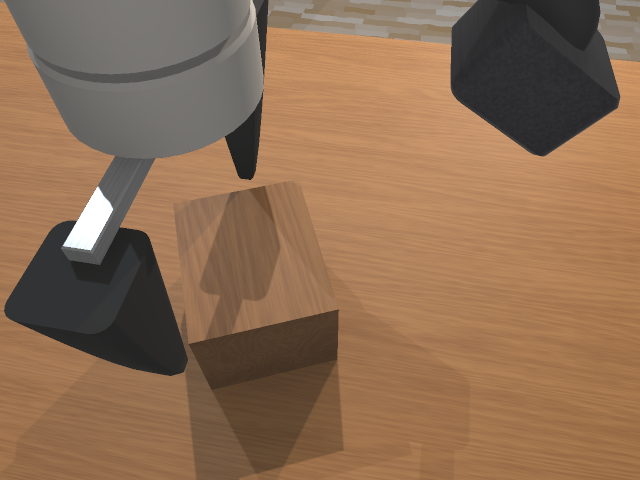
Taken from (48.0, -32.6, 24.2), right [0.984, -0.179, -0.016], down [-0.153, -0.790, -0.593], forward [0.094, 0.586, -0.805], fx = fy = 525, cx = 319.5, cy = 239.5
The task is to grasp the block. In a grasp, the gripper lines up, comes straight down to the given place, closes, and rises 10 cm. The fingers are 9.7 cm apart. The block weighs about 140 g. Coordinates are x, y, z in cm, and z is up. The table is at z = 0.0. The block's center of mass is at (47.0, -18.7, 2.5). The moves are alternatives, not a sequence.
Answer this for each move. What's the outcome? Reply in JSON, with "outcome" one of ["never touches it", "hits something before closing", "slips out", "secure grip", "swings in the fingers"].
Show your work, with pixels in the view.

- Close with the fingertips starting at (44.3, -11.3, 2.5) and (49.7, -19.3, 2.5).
Open fingertips: (192, 179) and (312, 283)
Their height above the table: 2.5 cm
Way in: a finger hits the block at (306, 259).
Answer: {"outcome": "hits something before closing"}

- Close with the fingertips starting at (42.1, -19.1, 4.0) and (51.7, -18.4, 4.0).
Open fingertips: (142, 289) and (350, 244)
Their height above the table: 4.0 cm
Way in: clear.
The fingers overlap it by 1.0 cm from their tips.
Width at the pads: 6.1 cm
Once gripped, the pads press on it head-on.
Weight: about 140 g
Center of mass: (256, 282), 0.1 cm horizontally from the middle of where it's gripped
The pads can hold that.
Answer: {"outcome": "secure grip"}

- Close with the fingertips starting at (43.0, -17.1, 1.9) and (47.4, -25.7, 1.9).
Open fingertips: (173, 274) and (285, 428)
Their height above the table: 1.9 cm
Way in: clear.
The fingers overlap it by 3.1 cm from their tips.
They meet a corner or a slope.
That's too steep for friction to hold.
Answer: {"outcome": "slips out"}

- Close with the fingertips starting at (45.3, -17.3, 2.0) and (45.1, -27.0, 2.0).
Open fingertips: (221, 269) and (232, 471)
Their height above the table: 2.0 cm
Way in: a finger hits the block at (216, 231).
Answer: {"outcome": "hits something before closing"}

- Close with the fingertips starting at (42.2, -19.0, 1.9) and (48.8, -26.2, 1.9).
Open fingertips: (158, 309) and (318, 434)
Their height above the table: 1.9 cm
Way in: clear.
The fingers overlap it by 3.1 cm from their tips.
They meet a corner or a slope.
That's too steep for friction to hold.
Answer: {"outcome": "slips out"}
